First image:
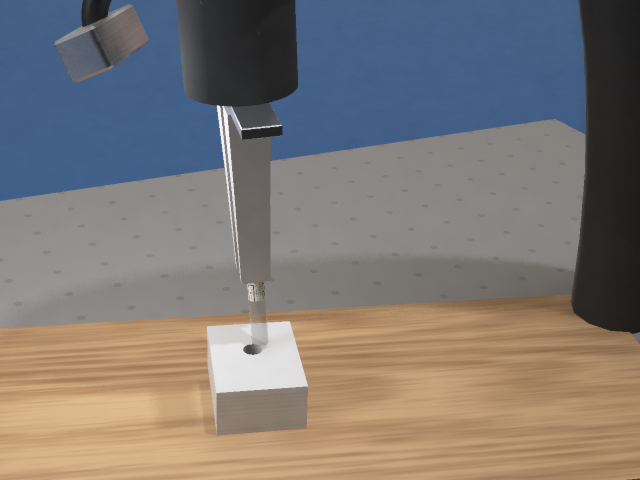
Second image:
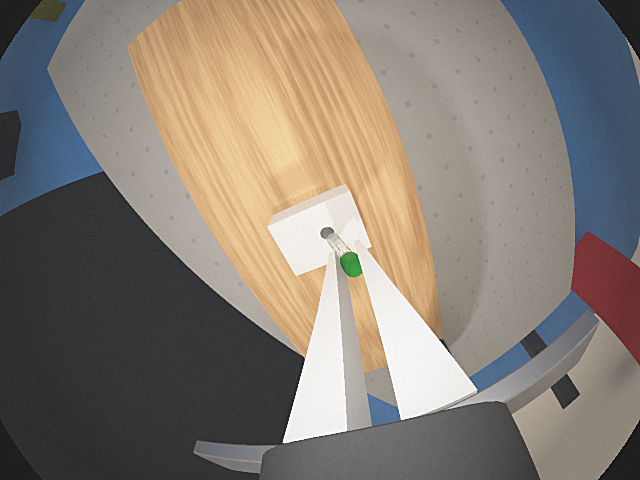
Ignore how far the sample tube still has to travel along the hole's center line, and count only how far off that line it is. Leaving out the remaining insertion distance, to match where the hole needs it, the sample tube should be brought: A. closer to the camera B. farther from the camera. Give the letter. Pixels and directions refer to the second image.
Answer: A
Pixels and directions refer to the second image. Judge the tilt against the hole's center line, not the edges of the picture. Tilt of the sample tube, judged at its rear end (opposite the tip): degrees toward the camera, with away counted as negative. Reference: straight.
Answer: 6°
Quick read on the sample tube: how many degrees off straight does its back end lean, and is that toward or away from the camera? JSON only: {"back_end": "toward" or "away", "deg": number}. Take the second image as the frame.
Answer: {"back_end": "toward", "deg": 6}
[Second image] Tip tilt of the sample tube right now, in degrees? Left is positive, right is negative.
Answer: +10°
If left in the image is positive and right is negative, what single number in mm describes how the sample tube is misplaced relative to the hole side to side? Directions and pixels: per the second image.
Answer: -3.7 mm
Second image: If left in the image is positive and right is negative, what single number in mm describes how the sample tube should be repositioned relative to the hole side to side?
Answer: +3.7 mm
